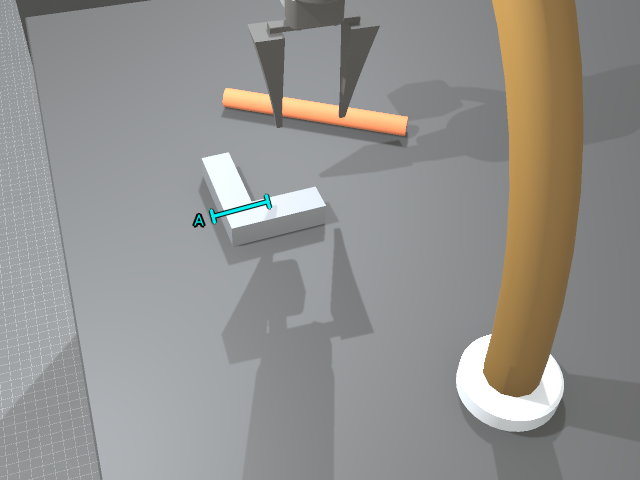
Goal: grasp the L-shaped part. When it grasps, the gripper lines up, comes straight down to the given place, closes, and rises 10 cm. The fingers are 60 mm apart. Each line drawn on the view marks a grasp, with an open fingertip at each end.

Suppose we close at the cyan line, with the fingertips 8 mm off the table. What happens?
It's held firmly, and lifts cleanly.
